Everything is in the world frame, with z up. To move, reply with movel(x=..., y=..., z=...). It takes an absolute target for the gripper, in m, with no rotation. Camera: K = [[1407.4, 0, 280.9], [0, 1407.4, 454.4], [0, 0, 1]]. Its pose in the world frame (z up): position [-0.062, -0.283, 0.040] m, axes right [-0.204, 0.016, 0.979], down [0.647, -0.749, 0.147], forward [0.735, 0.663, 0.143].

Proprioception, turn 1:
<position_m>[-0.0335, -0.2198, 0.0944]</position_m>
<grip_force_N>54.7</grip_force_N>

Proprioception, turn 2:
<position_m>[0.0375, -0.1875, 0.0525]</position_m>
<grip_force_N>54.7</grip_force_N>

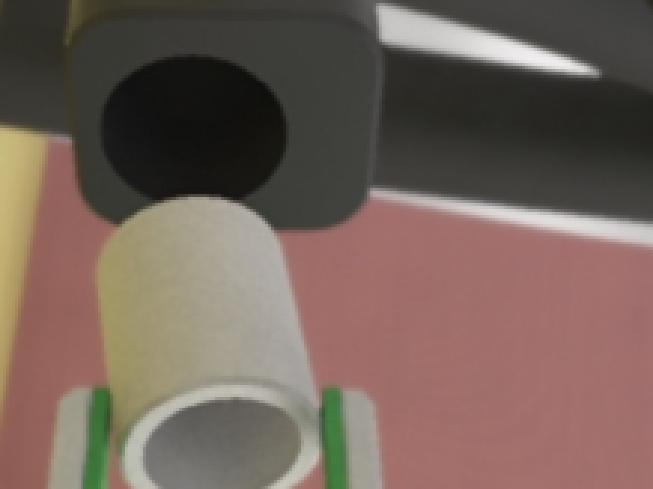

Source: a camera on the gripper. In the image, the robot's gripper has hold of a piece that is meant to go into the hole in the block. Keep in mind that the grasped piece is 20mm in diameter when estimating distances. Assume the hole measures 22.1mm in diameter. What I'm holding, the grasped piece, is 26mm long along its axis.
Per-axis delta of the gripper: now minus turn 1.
[0.0710, 0.0323, -0.0419]
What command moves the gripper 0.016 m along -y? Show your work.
Now at [0.0375, -0.1875, 0.0525]
Move by [0.0000, -0.0160, 0.0000]
x: 0.0375 + 0.0000 = 0.0375
y: -0.1875 - 0.0160 = -0.2035
z: 0.0525 + 0.0000 = 0.0525
Answer: movel(x=0.0375, y=-0.2035, z=0.0525)
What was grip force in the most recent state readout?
54.7 N
